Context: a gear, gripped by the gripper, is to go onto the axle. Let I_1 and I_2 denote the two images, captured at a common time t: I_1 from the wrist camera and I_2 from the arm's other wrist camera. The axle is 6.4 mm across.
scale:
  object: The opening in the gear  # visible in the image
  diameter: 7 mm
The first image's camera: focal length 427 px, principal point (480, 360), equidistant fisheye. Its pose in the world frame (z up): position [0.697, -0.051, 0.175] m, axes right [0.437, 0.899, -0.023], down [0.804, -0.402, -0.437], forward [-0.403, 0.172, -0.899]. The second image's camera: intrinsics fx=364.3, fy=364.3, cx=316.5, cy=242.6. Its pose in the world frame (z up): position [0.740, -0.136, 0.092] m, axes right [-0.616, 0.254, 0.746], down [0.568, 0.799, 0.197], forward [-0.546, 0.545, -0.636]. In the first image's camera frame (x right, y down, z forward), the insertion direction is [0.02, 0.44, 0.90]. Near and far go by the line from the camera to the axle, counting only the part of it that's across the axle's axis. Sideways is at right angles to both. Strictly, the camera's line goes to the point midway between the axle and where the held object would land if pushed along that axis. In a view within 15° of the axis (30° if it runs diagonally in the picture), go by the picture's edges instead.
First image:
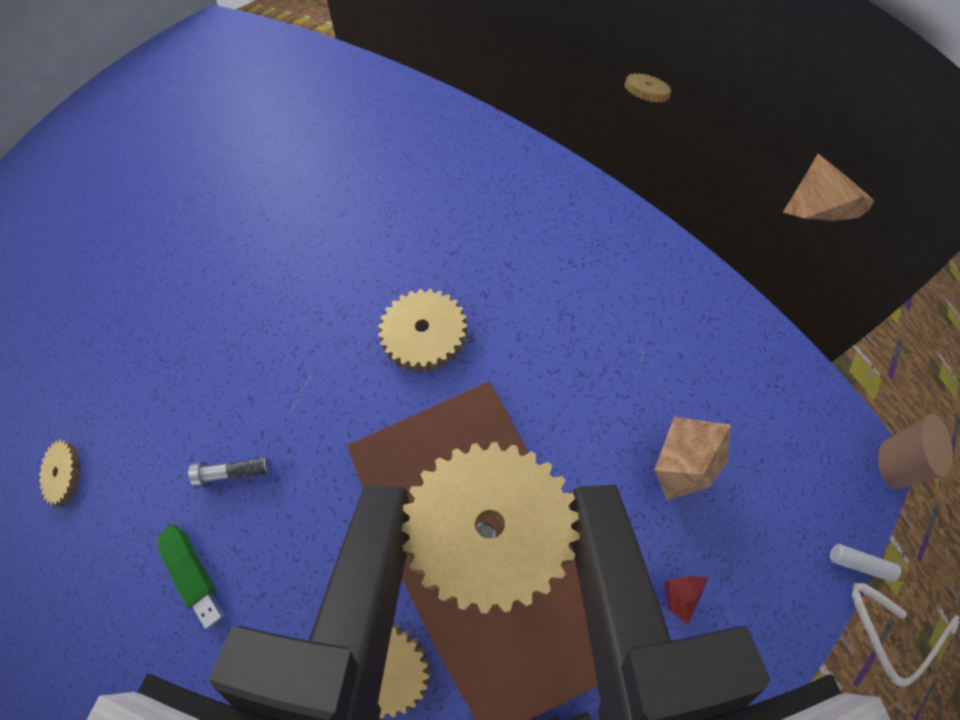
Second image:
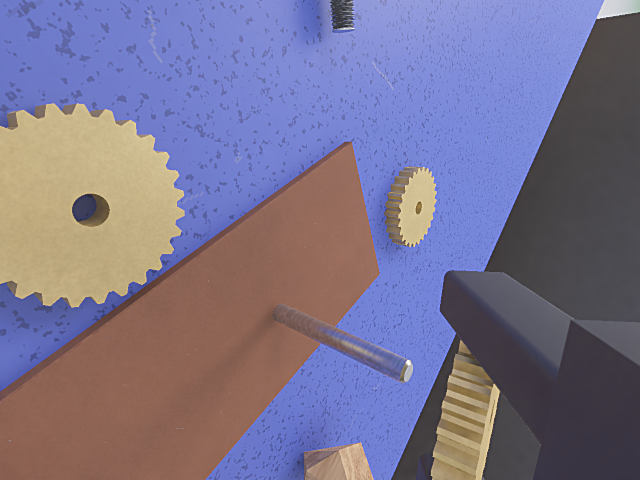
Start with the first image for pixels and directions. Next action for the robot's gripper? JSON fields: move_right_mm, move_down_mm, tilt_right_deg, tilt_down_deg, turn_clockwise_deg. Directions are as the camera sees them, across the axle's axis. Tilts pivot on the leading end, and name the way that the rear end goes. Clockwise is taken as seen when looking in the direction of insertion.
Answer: {"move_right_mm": -1.7, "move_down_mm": 0.0, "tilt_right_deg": 1, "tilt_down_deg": 9, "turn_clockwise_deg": 0}
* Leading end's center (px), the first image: (490, 530)
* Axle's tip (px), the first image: (484, 533)
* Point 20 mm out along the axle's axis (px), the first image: (482, 529)
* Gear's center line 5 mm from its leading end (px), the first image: (490, 526)
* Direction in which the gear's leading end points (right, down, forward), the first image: [0.04, 0.57, 0.82]
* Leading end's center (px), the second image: (456, 401)
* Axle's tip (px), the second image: (408, 372)
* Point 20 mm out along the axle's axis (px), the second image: (487, 409)
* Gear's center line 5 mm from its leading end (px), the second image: (478, 410)
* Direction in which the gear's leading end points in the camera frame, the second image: [-0.84, -0.15, 0.52]
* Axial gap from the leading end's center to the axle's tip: 13.0 mm
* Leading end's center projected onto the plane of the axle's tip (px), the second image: (408, 378)
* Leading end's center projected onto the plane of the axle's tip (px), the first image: (490, 533)
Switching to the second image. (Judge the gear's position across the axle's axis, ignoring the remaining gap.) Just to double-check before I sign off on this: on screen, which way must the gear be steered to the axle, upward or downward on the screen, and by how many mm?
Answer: Upward, 1.5 mm
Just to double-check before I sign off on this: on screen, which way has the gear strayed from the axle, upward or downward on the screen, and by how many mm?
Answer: Downward, 1.5 mm
